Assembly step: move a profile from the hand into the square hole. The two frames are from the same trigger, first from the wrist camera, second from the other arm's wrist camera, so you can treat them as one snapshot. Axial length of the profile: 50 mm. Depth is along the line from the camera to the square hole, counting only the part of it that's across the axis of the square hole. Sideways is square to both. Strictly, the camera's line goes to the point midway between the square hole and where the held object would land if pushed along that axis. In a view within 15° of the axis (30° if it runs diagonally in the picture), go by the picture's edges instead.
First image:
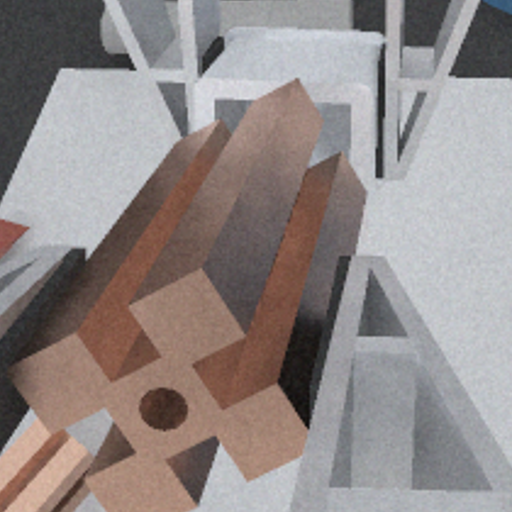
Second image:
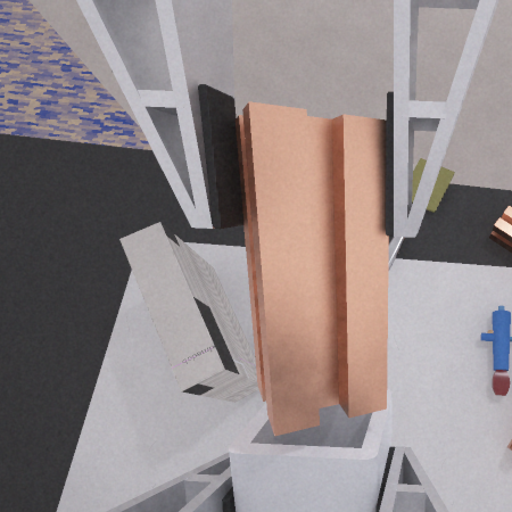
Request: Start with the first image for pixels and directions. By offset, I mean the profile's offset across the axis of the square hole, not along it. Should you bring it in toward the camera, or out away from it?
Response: Out away from it
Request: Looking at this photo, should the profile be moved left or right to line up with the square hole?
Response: It should be moved right.
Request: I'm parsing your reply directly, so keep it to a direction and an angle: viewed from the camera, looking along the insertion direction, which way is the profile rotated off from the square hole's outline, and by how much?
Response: counterclockwise 31°
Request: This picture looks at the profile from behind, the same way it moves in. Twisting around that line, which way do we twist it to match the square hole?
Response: Clockwise.
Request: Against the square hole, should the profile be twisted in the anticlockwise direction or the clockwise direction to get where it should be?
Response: clockwise
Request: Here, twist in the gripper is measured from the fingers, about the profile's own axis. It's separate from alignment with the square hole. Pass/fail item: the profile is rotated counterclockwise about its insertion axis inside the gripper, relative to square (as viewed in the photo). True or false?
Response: True
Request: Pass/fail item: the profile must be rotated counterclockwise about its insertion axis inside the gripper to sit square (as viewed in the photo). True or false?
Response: False
